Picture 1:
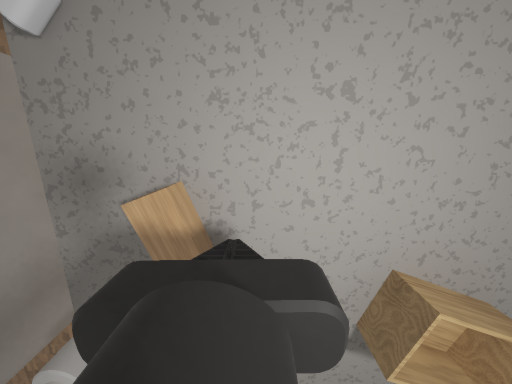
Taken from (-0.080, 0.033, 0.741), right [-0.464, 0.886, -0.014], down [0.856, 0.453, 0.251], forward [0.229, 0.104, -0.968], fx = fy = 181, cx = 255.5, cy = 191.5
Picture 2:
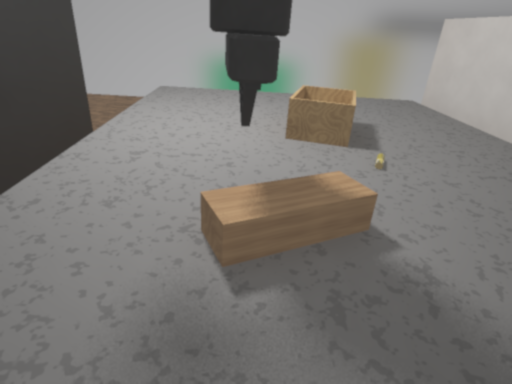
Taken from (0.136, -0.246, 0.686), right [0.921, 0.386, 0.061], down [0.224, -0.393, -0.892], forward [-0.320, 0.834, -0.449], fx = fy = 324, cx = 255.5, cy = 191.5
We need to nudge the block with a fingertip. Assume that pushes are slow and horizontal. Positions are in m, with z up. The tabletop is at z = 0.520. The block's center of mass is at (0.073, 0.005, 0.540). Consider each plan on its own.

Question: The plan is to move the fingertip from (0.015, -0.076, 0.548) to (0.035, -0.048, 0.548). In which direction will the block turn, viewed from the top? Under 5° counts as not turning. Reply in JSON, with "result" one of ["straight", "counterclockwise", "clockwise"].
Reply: {"result": "straight"}

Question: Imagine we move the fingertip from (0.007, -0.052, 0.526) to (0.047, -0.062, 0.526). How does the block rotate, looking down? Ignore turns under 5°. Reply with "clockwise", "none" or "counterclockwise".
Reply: counterclockwise

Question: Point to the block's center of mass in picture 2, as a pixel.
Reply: (289, 211)
